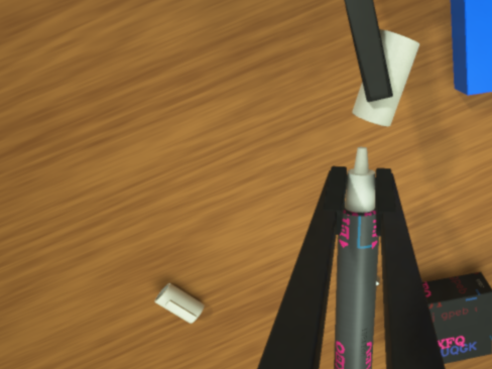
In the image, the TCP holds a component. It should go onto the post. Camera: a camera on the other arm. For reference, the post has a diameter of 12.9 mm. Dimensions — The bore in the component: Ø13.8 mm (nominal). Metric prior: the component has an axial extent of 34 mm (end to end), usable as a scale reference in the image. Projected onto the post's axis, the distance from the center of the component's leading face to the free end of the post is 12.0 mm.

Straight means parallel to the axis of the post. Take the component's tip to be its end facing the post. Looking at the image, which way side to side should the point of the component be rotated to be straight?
Right
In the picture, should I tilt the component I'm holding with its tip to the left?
No
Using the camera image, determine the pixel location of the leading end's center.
(371, 119)
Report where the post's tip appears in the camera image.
(362, 147)
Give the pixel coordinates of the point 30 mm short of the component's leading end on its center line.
(396, 46)
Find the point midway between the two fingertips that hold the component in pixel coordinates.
(378, 97)
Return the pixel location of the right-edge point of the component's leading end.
(390, 125)
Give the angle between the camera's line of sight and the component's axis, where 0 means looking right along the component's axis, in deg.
82.1°
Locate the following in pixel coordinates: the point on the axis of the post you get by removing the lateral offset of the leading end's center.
(363, 118)
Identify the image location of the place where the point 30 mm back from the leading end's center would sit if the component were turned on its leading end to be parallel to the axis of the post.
(374, 42)
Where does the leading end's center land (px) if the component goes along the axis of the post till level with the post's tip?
(369, 148)
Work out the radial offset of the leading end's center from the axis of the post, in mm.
3.1 mm
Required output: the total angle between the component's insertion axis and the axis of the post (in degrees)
16.3°
